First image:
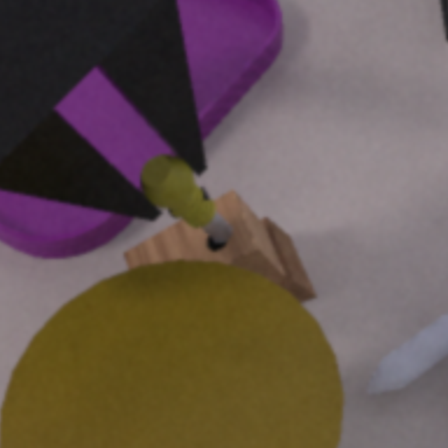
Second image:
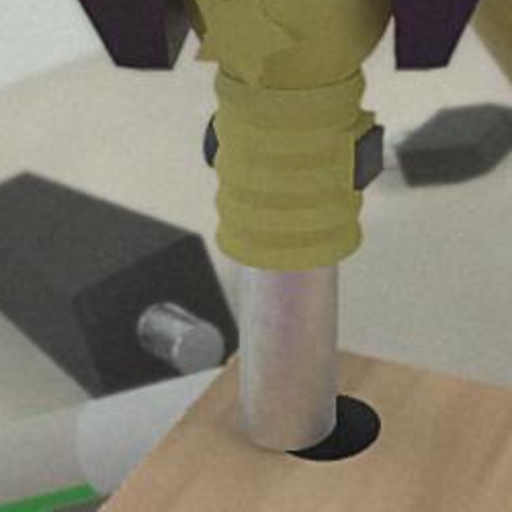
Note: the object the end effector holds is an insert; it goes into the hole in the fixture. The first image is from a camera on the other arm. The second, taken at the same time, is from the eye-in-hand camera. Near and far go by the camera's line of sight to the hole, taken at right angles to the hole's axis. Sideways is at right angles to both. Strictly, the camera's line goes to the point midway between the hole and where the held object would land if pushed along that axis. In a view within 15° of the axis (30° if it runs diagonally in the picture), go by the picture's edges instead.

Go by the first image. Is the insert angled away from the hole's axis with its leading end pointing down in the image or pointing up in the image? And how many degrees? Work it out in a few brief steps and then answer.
Leading end at (222, 233)
30 mm back along its center line: (181, 195)
If it were straight, that would be at (181, 191)
The difference has a component of 2.1 px down in the image
At about 3.11 px/mm, that's 2.1 / 3.11 = 0.7 mm
Its rear end leans asin(0.7 / 30) = 1° that way, so its leading end points up in the image
Final answer: Up, 1 degree

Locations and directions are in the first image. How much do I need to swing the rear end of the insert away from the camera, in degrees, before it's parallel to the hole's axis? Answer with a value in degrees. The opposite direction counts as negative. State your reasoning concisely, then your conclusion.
Leading end at (222, 233)
30 mm back along its center line: (181, 195)
If it were straight, that would be at (181, 191)
The difference has a component of 3.1 px towards the camera
At about 2.35 px/mm, that's 3.1 / 2.35 = 1.3 mm
Its rear end leans asin(1.3 / 30) = 2° that way, so its leading end points away from the camera
Final answer: 2

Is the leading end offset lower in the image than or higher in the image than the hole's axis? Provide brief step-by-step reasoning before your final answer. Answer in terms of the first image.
Leading end at (222, 233), hole at (217, 240)
Gap along the axis ≈ 0.3 mm
Pushed straight in, it lands at (223, 233)
Its miss has a component of 9.0 px up in the image
Scale that way ≈ 2.81 px/mm
Offset = 9.0 / 2.81 = 3.2 mm
Final answer: Higher
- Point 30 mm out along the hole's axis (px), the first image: (175, 199)
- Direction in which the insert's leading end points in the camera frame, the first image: [0.34, 0.30, 0.89]
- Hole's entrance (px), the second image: (326, 426)
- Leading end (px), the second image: (288, 423)
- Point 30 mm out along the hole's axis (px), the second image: (321, 97)
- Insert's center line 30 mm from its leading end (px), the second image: (290, 86)
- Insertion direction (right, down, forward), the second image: [-0.02, 0.94, 0.34]
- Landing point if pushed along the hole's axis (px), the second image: (288, 426)
